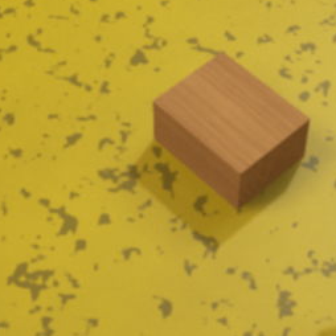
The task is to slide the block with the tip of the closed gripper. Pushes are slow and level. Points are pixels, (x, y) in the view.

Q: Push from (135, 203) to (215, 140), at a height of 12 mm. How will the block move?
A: It slides along with almost no turn.
